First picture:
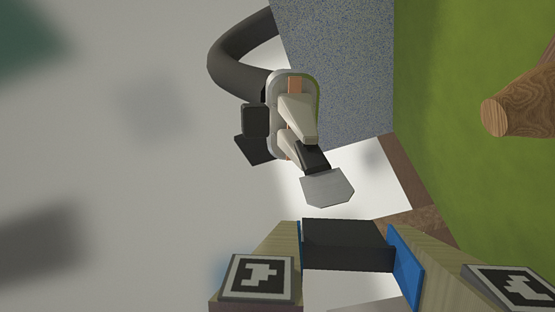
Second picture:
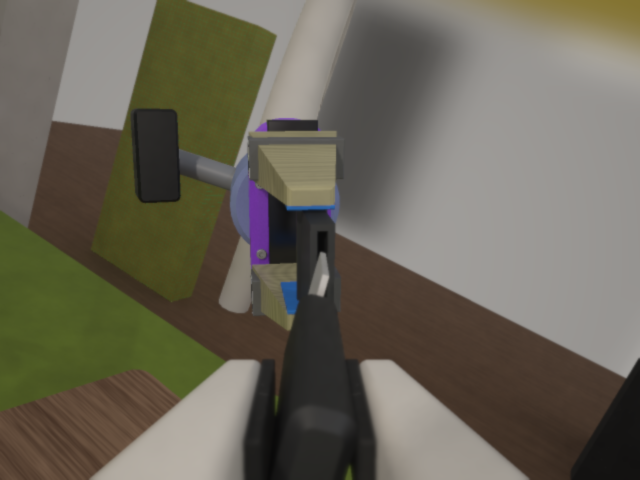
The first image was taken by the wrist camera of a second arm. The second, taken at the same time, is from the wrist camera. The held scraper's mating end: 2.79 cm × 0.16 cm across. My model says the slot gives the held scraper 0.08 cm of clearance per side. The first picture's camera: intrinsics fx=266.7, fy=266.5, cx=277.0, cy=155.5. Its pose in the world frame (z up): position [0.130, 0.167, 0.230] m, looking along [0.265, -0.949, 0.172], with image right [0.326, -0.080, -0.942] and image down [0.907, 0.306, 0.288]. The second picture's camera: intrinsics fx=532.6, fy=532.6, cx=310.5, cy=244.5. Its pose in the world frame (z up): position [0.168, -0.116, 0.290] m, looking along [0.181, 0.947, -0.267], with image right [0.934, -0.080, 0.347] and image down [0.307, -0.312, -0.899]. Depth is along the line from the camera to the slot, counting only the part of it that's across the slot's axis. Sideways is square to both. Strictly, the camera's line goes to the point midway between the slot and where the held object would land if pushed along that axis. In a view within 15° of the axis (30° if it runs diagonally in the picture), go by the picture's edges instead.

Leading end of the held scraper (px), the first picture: (334, 204)
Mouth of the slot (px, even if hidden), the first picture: (336, 226)
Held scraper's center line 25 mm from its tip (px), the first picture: (323, 182)
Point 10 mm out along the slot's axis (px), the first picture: (333, 216)
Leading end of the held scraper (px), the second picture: (310, 290)
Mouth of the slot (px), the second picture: (322, 274)
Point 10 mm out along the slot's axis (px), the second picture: (327, 285)
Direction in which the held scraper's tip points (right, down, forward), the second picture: [0.00, -0.16, 0.99]
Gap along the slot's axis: 13 mm
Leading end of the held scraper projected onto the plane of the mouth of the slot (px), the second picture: (305, 276)
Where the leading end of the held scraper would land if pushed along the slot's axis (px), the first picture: (338, 215)
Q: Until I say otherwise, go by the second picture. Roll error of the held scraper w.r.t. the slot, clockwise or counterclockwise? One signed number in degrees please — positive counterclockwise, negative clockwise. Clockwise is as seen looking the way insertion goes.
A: -15
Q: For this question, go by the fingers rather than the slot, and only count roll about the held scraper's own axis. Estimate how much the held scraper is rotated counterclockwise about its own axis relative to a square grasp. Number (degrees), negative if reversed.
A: -15
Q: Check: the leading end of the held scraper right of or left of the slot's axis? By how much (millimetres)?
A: 5 mm left
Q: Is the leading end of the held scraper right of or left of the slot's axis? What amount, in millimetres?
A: 5 mm left
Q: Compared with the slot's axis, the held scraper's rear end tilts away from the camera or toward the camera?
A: Toward
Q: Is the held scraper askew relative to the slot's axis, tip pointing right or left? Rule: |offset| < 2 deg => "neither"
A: Right
